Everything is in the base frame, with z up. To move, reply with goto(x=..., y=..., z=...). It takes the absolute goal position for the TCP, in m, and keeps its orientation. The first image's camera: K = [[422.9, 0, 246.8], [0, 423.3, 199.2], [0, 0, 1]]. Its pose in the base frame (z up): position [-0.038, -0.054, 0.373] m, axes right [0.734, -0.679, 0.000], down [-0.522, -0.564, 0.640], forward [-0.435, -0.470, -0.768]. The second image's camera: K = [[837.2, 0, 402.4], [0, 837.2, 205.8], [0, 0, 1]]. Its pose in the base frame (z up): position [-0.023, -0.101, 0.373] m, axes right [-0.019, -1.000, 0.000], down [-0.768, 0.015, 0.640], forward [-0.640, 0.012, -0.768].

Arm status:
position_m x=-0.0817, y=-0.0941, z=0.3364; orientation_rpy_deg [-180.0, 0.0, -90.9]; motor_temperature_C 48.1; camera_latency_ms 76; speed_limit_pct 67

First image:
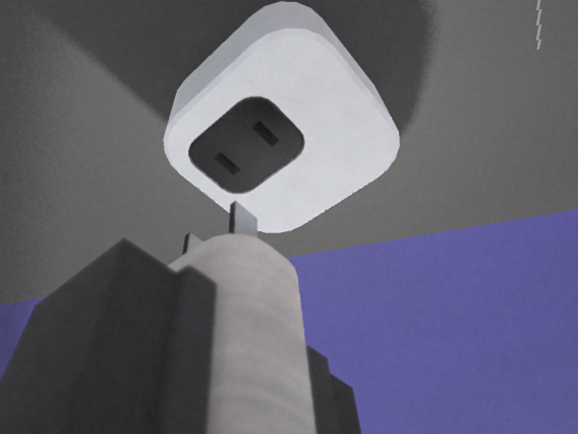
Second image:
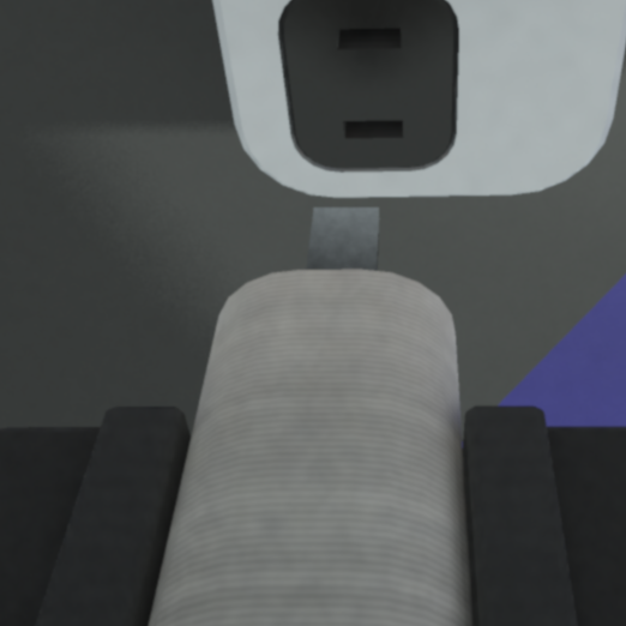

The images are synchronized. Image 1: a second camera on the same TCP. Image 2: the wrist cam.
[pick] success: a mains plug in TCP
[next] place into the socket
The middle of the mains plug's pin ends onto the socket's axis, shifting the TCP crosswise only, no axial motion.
goto(x=-0.0763, y=-0.0958, z=0.3364)
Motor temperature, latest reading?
48.1 C
